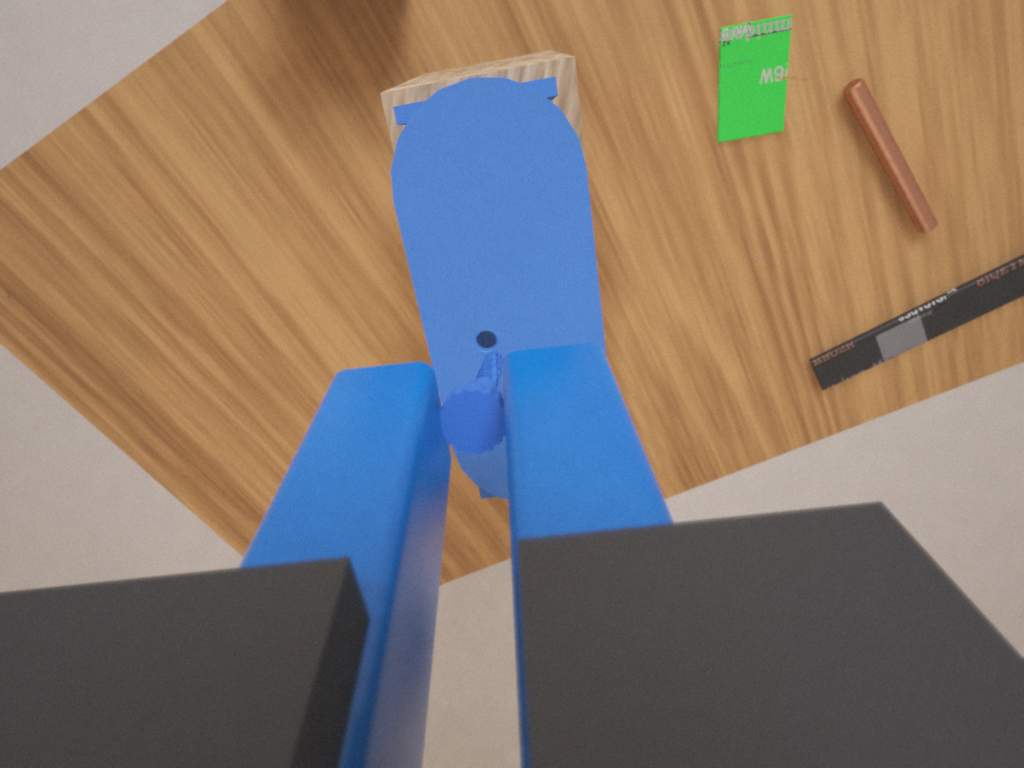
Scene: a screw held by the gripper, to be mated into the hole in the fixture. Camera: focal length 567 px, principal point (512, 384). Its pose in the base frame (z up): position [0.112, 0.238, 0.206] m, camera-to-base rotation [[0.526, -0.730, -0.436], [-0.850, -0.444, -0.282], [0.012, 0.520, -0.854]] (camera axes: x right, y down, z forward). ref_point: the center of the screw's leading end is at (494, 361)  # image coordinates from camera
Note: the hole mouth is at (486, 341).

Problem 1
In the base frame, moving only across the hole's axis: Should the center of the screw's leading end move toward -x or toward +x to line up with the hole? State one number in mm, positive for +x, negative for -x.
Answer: -1.2
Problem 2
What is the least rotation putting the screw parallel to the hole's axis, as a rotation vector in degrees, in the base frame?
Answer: [6, -3, 0]
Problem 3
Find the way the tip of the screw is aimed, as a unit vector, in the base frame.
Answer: [-0.15, -0.18, -0.97]
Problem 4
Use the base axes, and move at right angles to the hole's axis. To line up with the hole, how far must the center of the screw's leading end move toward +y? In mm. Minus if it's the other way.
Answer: 1.7
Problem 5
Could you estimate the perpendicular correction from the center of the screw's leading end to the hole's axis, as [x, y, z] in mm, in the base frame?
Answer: [-1.2, 1.7, 0.0]
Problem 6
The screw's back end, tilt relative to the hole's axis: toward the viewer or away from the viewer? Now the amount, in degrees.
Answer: Toward, 5.6°
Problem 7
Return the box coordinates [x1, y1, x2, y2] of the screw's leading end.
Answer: [483, 350, 504, 371]
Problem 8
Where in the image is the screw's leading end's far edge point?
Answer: (492, 371)
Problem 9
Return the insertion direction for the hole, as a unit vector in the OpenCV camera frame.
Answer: [0.01, -0.41, 0.91]
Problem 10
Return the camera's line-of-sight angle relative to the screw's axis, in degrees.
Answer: 16.7°
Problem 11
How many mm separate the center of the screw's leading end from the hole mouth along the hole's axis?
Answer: 11.2 mm
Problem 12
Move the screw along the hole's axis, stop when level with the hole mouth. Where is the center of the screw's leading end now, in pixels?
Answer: (496, 340)
